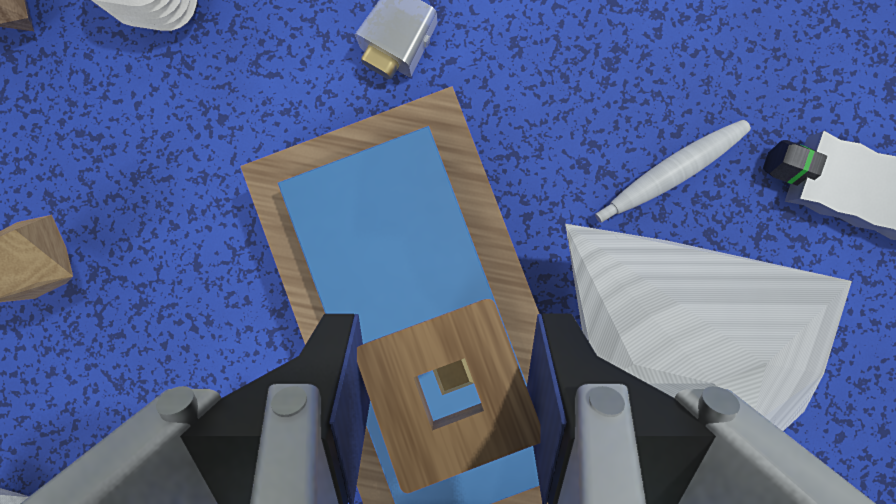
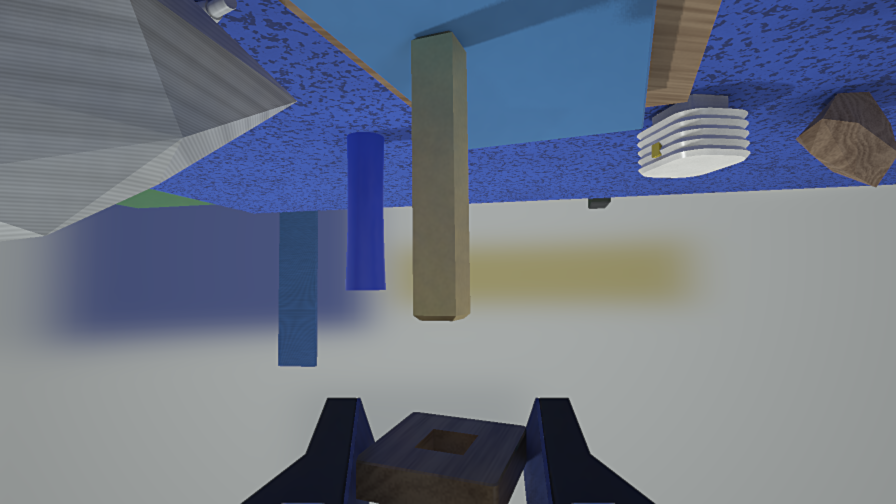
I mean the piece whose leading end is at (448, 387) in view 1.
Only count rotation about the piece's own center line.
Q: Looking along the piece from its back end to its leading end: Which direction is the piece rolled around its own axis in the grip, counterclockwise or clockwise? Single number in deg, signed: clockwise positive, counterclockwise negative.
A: -20
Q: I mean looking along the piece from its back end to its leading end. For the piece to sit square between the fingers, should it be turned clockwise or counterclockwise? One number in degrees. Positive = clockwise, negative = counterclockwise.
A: 20
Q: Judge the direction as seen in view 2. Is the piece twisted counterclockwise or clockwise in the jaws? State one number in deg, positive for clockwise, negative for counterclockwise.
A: 20
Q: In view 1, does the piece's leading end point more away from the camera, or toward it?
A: Away
